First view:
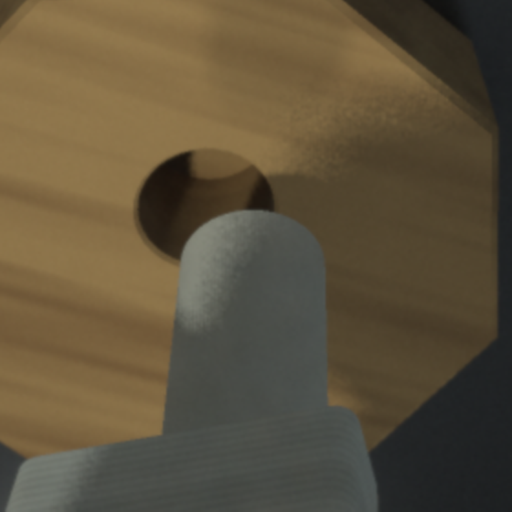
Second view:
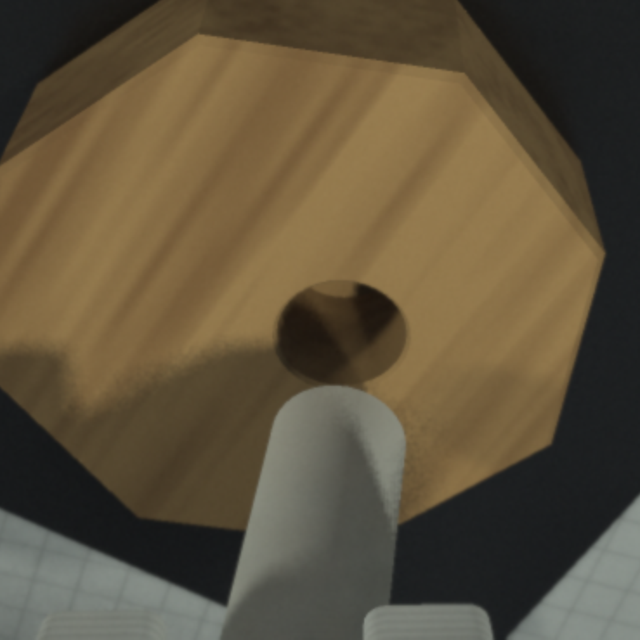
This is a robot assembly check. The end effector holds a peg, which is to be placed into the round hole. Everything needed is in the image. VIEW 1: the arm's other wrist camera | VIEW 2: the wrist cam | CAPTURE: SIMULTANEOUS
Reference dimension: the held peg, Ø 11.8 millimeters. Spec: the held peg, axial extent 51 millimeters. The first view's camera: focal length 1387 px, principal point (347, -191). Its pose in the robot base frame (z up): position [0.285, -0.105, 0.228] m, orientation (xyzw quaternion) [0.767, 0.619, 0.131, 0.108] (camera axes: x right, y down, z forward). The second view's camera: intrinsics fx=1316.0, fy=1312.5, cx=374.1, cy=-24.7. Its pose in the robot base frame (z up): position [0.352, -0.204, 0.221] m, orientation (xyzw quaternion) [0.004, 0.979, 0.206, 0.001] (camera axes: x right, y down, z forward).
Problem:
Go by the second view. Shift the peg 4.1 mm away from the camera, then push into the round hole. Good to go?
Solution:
Not yet. That move goes the wrong way. Tilt the peg's rear end 5° right and 3° away from the camera, pivoting on its tip. Shift the peg 4.1 mm toward the camera. Then push it straight in.
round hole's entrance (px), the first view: (206, 210)
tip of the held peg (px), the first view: (252, 266)
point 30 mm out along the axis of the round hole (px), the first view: (194, 475)
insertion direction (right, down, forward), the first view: [-0.07, -0.33, 0.94]
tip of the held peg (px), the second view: (338, 441)
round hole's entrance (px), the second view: (341, 336)
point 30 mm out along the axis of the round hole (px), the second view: (331, 610)
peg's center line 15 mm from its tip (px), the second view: (315, 573)
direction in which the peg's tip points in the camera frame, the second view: [0.09, -0.35, 0.93]
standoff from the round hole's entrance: 9.0 mm
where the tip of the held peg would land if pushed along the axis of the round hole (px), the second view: (340, 372)
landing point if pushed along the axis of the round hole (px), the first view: (252, 201)
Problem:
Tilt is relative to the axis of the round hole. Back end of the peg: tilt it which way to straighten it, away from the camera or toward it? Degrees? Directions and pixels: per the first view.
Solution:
Toward the camera, 6°
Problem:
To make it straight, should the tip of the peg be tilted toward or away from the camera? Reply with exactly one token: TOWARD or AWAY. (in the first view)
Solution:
AWAY
